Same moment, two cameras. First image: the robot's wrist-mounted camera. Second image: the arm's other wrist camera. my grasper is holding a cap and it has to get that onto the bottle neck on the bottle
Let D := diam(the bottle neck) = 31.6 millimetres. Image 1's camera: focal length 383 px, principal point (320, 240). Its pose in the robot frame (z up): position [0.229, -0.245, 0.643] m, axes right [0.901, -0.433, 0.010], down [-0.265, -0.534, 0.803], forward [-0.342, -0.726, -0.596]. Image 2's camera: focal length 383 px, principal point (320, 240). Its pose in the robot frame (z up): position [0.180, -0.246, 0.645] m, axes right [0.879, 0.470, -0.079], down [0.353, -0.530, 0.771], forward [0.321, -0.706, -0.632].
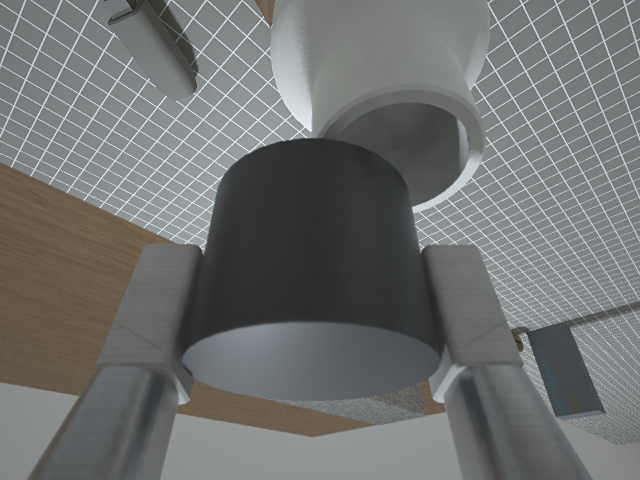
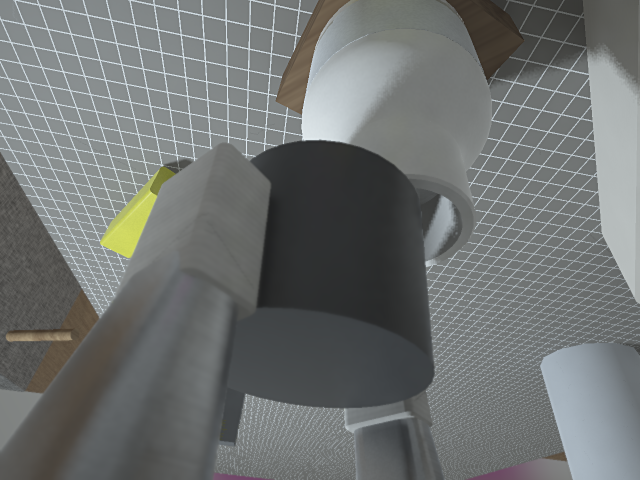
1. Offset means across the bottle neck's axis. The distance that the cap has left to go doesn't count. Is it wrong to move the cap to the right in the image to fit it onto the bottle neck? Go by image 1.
No

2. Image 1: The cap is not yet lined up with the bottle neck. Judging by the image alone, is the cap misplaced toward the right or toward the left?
Toward the left

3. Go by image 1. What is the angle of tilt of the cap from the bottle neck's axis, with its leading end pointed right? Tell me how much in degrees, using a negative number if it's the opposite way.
+1

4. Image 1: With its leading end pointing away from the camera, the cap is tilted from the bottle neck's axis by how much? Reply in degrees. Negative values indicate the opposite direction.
-1

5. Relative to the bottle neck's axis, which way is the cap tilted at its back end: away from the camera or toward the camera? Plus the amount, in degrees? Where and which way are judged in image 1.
1 degree away

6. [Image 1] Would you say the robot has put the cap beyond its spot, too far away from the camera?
Yes
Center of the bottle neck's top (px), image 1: (396, 164)
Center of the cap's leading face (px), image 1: (313, 212)
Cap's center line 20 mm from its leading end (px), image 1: (312, 304)
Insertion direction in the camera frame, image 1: [-0.01, -0.80, 0.60]
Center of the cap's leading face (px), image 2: (324, 217)
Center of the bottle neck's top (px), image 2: (400, 231)
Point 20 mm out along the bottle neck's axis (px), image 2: (405, 312)
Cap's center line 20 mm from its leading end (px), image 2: (312, 305)
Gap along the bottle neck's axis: 3.8 mm
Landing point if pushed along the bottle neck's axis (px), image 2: (325, 203)
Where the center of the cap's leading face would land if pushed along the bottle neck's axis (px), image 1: (313, 198)
